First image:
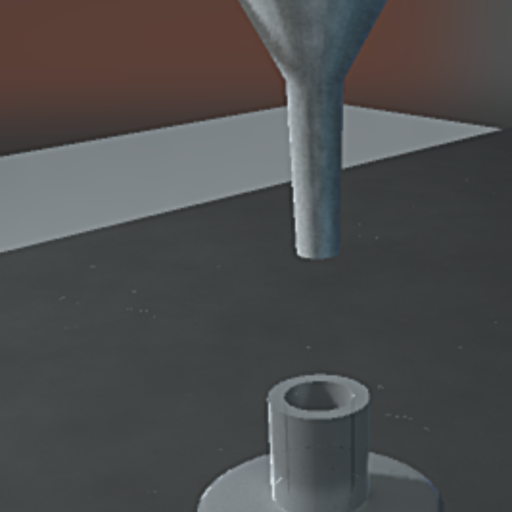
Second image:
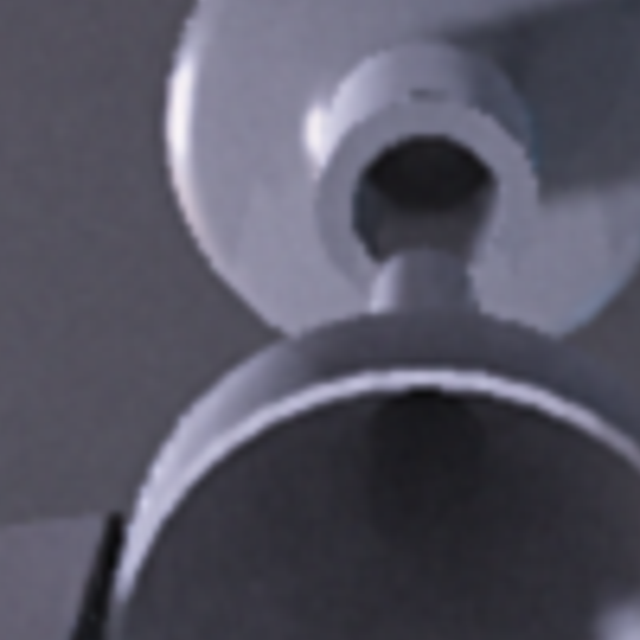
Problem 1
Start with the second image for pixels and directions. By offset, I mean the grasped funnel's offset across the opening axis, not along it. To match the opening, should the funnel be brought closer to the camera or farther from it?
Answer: Farther
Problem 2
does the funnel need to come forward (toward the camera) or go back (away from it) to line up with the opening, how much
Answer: back, 1.8 mm
